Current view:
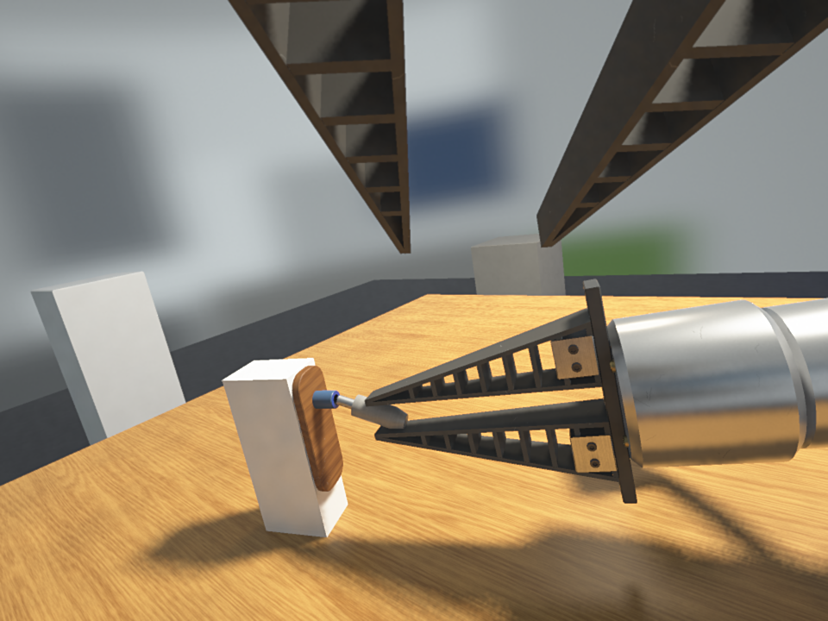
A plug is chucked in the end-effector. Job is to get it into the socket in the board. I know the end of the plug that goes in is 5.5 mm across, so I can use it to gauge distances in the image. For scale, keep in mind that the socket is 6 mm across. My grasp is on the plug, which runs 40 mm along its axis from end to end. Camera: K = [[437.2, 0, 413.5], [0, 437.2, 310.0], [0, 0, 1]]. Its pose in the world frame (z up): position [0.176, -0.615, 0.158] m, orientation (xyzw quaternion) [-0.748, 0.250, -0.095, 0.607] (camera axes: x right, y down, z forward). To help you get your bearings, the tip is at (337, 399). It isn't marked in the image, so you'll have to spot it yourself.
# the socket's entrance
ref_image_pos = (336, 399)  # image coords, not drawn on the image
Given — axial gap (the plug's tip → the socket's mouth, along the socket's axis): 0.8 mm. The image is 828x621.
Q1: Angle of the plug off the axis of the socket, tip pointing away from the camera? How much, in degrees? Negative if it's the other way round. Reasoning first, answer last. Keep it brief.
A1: If it were straight, the plug would be seen about 61° from end-on
It's seen about 70° from end-on
Its back end leans 70 - 61 = 9° away from the camera, so its tip points toward the camera
Answer: -9
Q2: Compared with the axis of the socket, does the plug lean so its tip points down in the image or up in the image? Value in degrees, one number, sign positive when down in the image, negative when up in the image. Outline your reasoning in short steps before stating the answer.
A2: Tip at (337, 399)
30 mm back along its center line: (388, 415)
If it were straight, that would be at (387, 398)
The difference has a component of 17.0 px down in the image
At about 1.93 px/mm, that's 17.0 / 1.93 = 8.8 mm
Its back end leans asin(8.8 / 30) = 17° that way, so its tip points up in the image
Answer: -17
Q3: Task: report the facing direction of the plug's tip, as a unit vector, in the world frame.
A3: [-0.64, 0.70, 0.32]
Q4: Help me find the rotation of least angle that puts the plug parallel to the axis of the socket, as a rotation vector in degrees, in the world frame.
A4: [-14, -13, 1]
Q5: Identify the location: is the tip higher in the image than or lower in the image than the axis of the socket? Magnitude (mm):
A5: 0.0 mm
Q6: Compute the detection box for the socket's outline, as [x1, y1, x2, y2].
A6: [333, 394, 338, 405]
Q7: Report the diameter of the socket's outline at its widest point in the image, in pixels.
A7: 11
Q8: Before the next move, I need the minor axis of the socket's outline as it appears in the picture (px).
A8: 5
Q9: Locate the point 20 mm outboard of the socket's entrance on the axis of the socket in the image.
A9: (369, 399)
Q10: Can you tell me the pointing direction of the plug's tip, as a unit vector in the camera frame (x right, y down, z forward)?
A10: [-0.94, -0.24, 0.24]
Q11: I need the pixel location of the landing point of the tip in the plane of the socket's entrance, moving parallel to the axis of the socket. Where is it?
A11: (336, 399)
